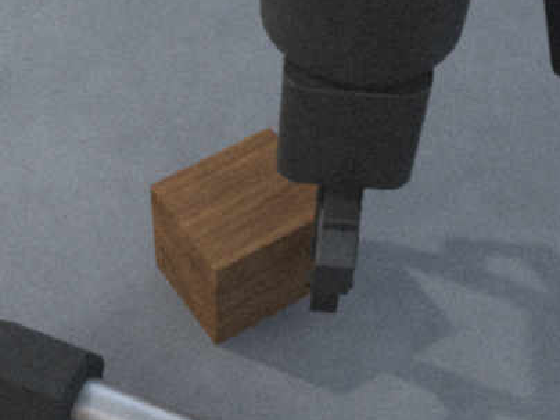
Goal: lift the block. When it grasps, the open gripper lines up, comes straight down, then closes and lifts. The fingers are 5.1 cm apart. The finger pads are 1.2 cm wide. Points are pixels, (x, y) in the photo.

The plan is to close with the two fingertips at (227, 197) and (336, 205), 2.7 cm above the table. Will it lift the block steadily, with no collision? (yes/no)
no
